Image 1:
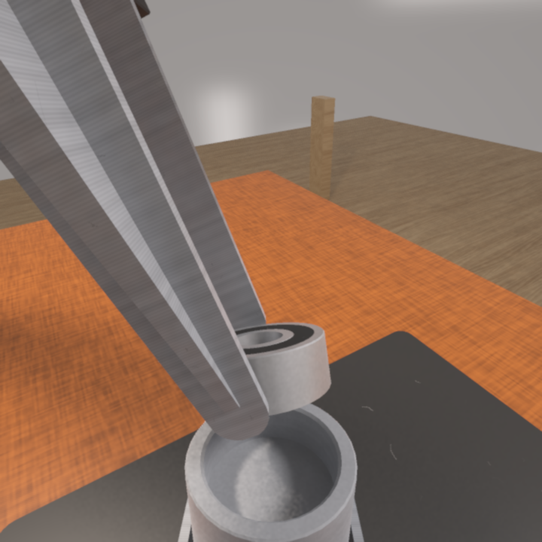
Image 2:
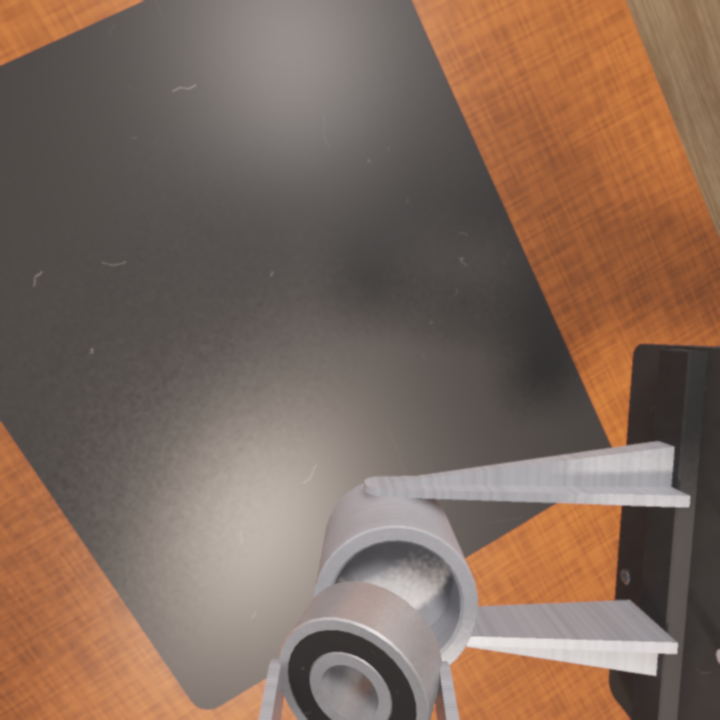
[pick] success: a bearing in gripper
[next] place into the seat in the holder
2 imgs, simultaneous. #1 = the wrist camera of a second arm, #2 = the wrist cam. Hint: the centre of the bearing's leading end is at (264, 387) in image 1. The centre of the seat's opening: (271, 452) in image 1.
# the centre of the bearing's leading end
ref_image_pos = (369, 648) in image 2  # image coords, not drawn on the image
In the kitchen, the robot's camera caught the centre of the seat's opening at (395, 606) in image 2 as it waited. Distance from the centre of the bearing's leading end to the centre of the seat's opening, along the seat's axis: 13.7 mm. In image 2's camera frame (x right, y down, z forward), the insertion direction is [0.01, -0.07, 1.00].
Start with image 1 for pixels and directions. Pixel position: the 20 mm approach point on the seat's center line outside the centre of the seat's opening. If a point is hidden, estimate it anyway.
(271, 383)
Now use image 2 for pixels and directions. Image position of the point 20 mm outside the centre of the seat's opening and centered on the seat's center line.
(402, 663)
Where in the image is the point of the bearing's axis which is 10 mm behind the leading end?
(352, 685)
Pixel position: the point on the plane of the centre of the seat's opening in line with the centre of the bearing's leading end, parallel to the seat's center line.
(368, 611)
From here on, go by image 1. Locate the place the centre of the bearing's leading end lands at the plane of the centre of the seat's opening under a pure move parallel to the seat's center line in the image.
(265, 431)
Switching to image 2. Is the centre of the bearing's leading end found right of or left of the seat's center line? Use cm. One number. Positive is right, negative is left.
-0.64
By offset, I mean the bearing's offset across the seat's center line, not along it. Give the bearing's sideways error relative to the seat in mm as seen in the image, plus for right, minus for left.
-6.4 mm
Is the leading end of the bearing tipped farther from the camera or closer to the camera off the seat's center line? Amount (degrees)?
closer, 6 degrees
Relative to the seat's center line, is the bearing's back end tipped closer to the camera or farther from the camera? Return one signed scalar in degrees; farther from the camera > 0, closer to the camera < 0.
6
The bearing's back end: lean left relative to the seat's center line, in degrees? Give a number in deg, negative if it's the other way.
20
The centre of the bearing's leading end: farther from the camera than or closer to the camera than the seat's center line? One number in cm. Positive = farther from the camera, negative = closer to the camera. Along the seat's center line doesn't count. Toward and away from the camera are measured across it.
0.08
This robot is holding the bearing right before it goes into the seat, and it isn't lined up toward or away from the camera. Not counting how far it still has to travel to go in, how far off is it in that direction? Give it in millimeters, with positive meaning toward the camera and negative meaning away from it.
-0.8 mm
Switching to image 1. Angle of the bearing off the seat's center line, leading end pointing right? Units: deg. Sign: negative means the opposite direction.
8
